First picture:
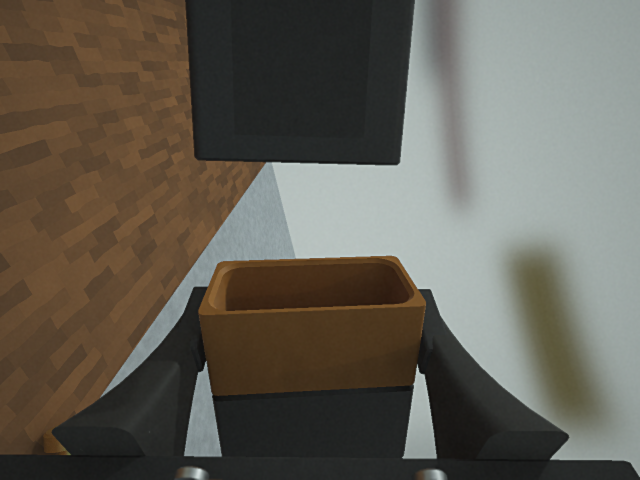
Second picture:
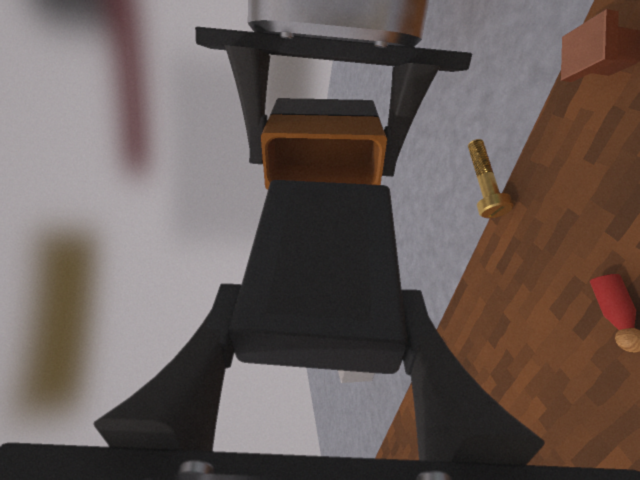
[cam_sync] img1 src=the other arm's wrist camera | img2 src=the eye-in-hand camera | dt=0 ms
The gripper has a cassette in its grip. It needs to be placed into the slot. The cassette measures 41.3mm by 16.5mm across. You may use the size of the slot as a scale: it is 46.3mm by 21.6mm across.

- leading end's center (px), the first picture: (298, 161)
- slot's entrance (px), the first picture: (311, 280)
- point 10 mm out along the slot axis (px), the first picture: (310, 244)
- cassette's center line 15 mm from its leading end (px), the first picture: (299, 87)
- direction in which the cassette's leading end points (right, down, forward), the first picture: [-0.03, 0.96, 0.26]
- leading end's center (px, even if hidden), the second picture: (328, 200)
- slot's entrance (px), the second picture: (322, 164)
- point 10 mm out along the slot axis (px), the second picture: (322, 175)
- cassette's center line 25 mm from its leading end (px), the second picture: (324, 251)
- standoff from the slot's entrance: 29.8 mm
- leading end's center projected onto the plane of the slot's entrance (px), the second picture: (328, 164)
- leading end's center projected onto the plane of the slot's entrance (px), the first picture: (301, 281)
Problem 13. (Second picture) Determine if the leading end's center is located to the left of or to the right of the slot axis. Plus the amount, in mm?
right, 2.5 mm
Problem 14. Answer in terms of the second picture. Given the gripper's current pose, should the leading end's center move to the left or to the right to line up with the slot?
left
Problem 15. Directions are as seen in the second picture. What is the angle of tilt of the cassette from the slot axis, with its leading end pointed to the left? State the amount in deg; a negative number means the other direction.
-3
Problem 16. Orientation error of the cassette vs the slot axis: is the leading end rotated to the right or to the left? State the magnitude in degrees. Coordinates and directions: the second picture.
right, 3°
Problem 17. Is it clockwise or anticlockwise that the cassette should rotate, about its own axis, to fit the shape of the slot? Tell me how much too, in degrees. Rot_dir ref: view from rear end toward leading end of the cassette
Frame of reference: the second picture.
0°
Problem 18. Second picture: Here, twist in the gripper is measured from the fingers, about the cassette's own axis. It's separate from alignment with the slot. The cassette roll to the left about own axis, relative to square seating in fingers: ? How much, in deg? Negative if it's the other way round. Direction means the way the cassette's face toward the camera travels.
0
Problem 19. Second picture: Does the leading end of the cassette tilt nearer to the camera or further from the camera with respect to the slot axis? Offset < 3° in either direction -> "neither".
nearer
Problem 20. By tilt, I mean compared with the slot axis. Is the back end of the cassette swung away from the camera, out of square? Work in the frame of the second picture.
Yes
